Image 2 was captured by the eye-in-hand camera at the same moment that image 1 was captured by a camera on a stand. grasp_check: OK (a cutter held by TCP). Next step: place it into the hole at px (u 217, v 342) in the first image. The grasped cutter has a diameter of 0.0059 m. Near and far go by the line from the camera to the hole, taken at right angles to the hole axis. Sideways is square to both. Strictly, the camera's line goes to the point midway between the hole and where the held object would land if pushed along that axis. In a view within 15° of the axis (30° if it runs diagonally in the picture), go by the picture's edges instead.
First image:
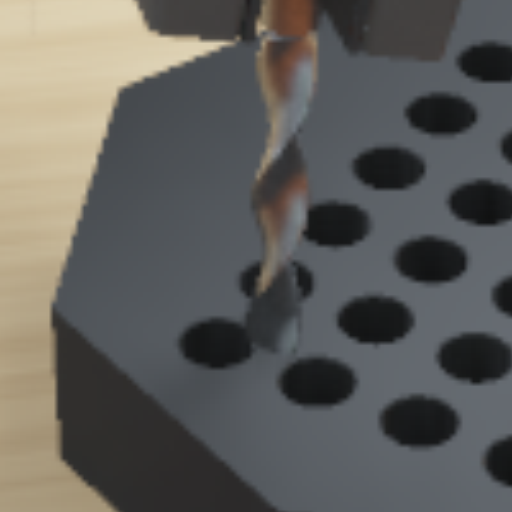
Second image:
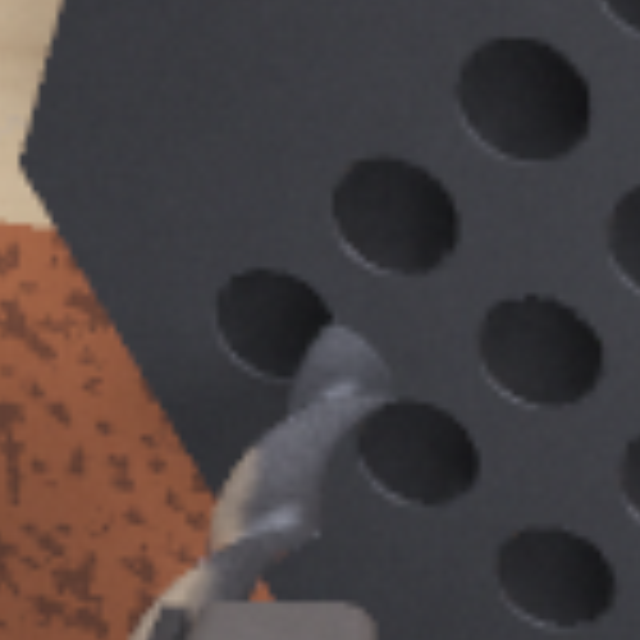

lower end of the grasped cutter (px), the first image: (271, 343)
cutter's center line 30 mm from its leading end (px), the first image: (286, 86)
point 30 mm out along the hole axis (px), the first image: (213, 95)
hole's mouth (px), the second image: (274, 326)
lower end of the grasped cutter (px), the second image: (358, 360)
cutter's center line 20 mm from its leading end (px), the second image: (254, 540)
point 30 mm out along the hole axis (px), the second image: (63, 626)
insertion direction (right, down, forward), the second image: [0.20, -0.51, 0.84]
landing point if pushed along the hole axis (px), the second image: (360, 358)
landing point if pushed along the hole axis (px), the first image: (271, 345)
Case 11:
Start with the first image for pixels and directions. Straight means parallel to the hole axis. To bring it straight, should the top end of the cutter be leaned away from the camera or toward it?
Lean it 3 degrees toward the camera.
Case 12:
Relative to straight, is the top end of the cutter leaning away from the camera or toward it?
It leans 3 degrees away from the camera.
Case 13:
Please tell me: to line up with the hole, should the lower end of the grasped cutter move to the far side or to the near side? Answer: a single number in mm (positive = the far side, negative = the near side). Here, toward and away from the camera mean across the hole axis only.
0.4
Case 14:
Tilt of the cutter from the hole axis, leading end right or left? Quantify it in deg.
left, 3 degrees
